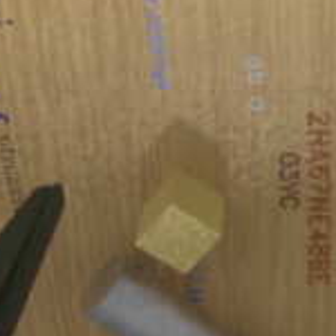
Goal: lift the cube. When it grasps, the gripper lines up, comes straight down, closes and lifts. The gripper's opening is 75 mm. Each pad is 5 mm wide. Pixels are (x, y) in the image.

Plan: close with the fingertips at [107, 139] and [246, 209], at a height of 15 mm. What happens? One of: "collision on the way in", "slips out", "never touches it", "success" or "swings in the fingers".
never touches it
